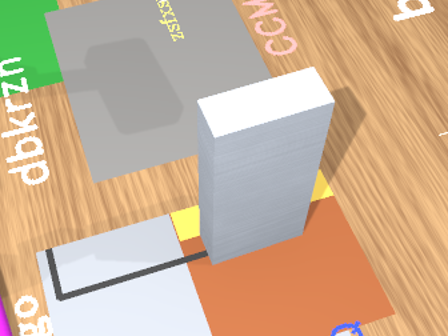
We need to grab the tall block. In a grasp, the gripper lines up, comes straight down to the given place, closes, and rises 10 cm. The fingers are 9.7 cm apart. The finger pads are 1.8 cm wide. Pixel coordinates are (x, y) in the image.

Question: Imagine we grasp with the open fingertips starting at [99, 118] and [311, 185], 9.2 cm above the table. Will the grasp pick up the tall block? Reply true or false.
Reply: false
